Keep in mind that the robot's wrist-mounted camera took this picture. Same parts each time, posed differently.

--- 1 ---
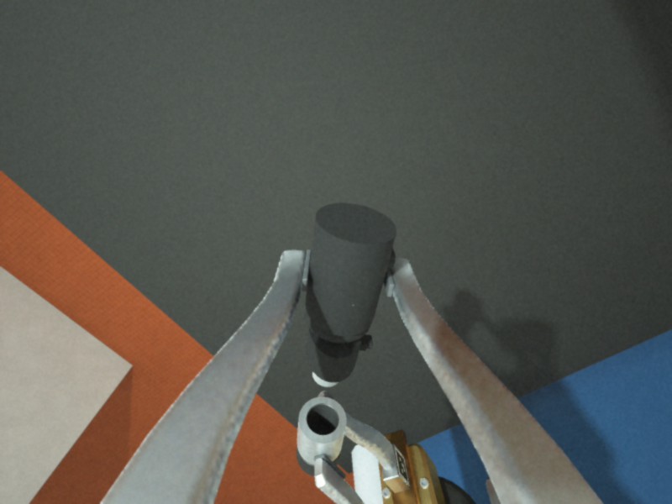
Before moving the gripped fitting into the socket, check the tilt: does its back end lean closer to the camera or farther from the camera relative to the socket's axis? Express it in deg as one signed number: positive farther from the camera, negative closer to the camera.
1

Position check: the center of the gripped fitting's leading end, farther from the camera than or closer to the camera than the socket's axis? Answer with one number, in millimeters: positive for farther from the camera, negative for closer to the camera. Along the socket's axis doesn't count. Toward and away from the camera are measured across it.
8.9

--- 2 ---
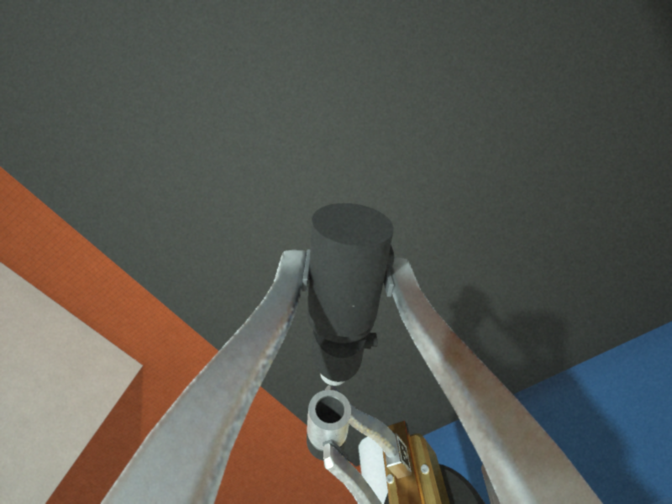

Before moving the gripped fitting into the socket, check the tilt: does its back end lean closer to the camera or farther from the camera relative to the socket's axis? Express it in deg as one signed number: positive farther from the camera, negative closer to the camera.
0

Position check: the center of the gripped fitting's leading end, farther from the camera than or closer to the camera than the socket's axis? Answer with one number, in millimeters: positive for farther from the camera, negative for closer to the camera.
0.0

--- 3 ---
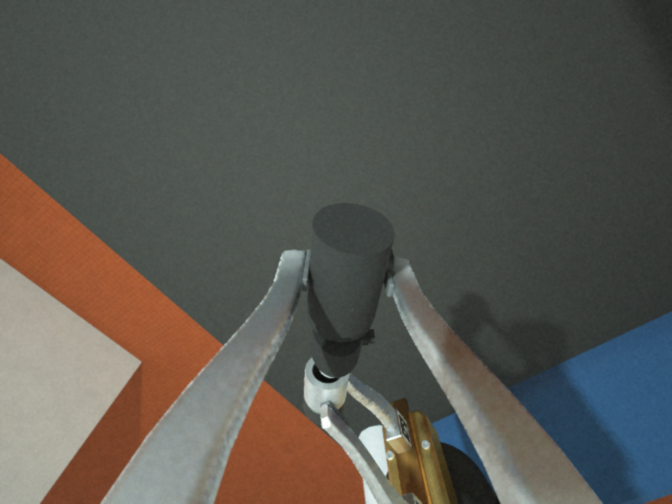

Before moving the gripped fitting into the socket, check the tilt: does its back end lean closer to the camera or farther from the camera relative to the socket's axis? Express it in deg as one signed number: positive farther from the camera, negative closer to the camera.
-4

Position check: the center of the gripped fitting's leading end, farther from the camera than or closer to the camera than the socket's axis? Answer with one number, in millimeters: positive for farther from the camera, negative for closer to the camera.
-1.0

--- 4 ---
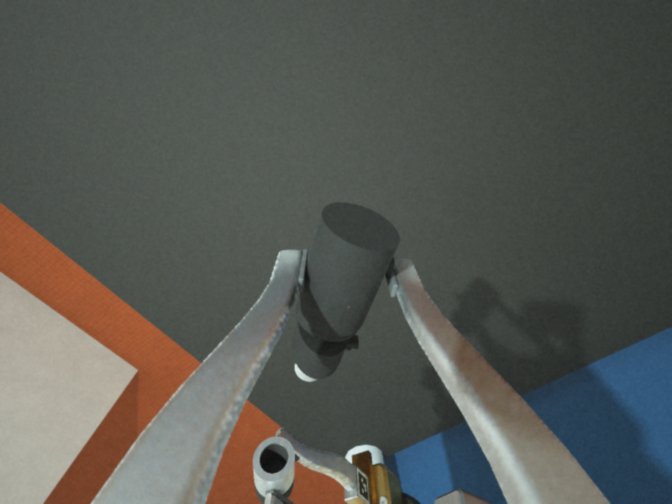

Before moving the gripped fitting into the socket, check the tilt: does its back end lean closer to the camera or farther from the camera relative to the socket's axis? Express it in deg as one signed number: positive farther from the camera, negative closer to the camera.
-2

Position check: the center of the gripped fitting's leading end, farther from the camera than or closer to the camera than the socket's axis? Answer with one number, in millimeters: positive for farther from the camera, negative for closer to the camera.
6.4

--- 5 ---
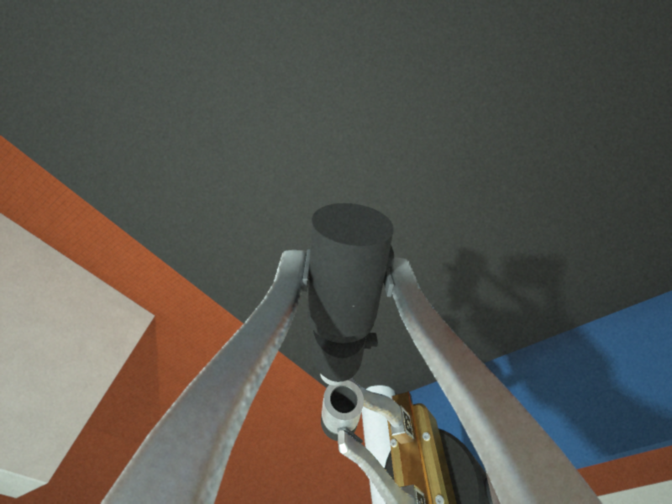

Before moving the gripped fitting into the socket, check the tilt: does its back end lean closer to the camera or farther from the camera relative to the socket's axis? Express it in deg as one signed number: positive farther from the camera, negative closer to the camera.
9

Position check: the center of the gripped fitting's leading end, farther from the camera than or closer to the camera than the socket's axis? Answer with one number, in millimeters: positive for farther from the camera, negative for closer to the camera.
-4.0
